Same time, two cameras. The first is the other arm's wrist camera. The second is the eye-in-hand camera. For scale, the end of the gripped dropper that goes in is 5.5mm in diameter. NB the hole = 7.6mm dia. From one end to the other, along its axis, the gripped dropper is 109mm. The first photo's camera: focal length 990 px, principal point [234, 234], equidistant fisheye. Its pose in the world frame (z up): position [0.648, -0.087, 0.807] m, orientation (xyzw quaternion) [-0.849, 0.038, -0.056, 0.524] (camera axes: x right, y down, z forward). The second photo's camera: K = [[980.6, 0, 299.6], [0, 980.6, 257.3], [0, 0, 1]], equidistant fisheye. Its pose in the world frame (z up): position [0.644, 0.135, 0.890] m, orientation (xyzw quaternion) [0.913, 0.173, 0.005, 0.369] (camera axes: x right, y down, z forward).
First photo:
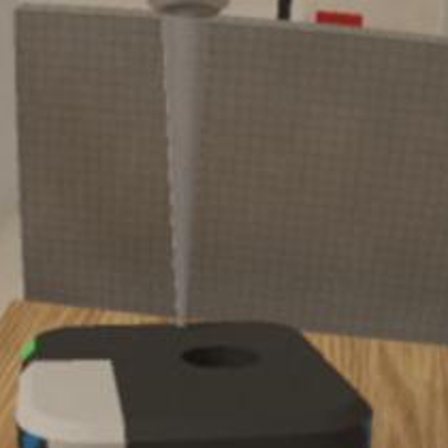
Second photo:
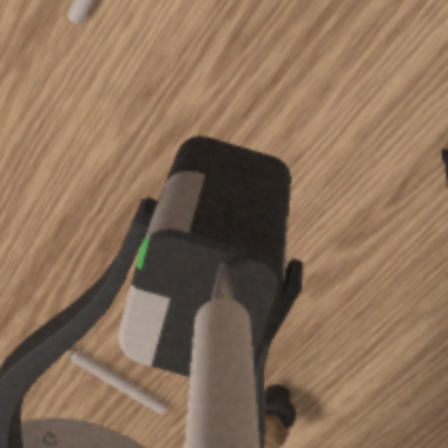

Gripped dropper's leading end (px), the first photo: [182, 326]
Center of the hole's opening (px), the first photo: [220, 356]
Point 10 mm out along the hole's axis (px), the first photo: [222, 251]
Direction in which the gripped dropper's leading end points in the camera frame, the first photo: [-0.01, 1.00, -0.04]
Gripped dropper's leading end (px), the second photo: [223, 264]
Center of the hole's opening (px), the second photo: [219, 312]
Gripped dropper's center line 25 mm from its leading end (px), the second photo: [222, 305]
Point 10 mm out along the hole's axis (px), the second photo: [214, 337]
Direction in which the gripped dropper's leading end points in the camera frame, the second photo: [-0.07, -0.28, 0.96]
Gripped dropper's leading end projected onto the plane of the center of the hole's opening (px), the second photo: [223, 263]
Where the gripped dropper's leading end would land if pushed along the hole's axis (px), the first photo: [182, 328]

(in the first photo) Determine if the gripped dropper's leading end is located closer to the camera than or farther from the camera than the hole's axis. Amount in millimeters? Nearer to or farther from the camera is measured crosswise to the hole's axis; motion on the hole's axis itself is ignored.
10.5 mm farther

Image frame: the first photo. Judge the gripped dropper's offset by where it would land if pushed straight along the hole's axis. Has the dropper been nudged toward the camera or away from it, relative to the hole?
Away from it

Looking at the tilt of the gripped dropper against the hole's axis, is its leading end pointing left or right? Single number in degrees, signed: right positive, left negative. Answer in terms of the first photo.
0

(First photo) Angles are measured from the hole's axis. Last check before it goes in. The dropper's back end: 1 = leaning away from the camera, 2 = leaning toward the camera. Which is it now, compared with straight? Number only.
1

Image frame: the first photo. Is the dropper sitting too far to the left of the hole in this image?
Yes

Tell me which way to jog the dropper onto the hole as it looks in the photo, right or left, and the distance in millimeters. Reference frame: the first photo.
Right, 3.8 millimeters

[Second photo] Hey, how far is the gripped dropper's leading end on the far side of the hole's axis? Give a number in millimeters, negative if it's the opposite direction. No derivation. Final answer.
-11.1

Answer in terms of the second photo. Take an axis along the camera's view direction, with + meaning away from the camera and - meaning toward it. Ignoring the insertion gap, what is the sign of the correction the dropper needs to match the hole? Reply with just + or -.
+
